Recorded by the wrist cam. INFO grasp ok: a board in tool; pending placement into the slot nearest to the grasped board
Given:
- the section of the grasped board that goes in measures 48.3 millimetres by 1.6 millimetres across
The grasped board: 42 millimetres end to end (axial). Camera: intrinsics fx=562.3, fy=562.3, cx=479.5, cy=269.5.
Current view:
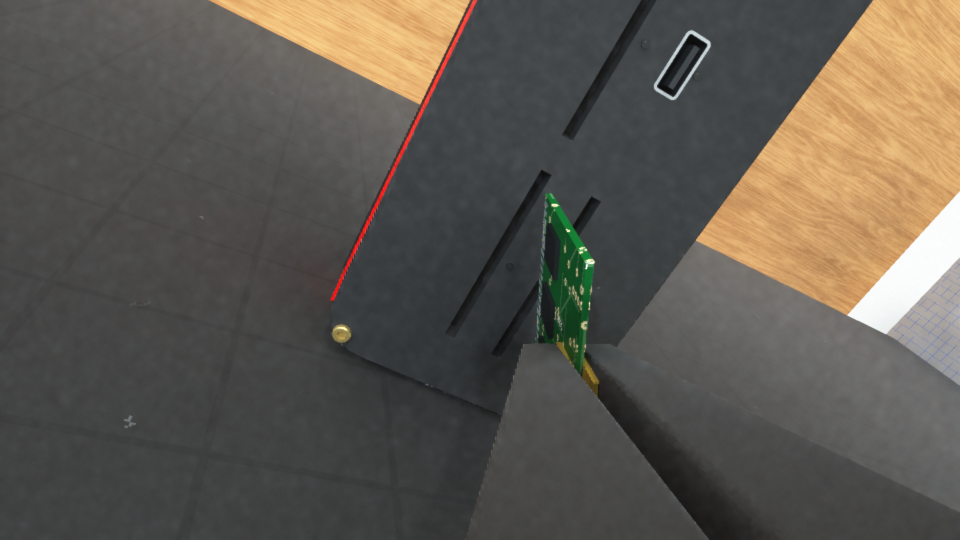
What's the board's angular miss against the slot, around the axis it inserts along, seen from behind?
27.1 degrees counterclockwise
